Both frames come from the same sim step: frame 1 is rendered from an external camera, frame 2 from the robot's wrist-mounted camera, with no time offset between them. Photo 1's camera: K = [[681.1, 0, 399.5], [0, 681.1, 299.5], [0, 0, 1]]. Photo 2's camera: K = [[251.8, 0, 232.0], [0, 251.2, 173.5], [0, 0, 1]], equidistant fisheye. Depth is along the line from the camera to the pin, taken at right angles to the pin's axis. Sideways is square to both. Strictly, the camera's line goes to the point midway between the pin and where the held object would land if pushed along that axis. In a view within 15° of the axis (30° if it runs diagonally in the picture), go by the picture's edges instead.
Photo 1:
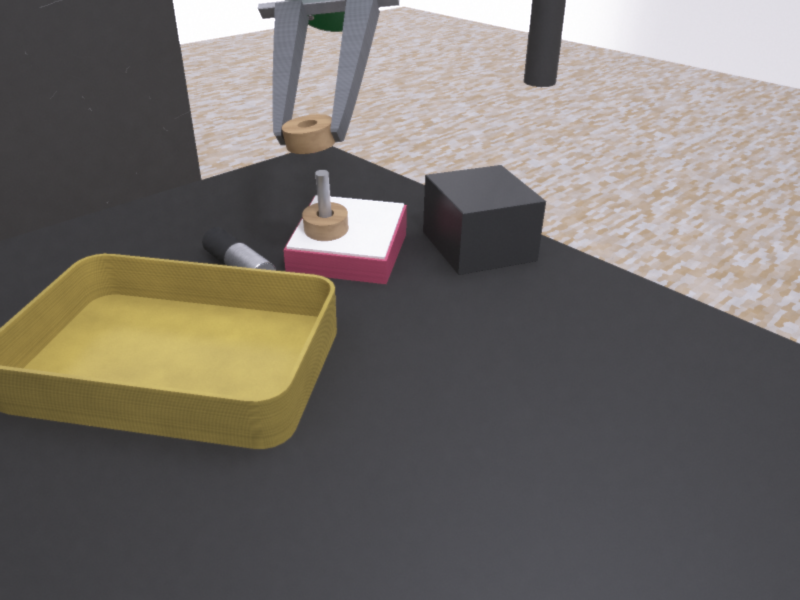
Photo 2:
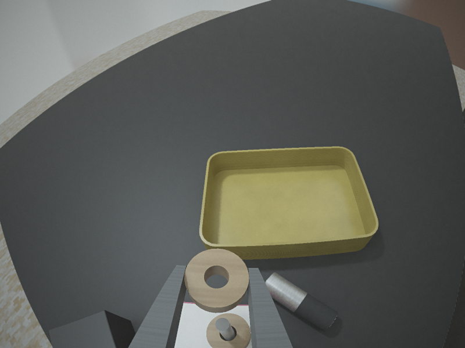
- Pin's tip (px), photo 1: (321, 172)
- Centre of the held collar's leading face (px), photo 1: (311, 143)
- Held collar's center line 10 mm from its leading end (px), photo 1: (308, 129)
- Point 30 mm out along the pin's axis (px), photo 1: (318, 133)
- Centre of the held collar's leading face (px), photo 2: (217, 285)
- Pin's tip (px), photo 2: (222, 324)
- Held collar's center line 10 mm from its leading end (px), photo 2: (216, 279)
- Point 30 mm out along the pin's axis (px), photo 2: (215, 312)
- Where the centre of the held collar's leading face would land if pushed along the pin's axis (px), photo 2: (223, 300)
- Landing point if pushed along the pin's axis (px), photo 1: (315, 184)
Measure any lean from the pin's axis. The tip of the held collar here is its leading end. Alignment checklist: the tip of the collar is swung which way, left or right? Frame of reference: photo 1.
right
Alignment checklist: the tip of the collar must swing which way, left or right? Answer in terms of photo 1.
left
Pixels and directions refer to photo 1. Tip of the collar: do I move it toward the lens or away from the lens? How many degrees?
Away from the lens, 5°
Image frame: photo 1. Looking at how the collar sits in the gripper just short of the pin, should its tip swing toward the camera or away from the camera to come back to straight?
Its tip should swing 5° away from the camera.
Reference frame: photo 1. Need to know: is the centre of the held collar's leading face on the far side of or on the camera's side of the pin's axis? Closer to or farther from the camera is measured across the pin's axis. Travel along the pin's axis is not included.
Camera's side
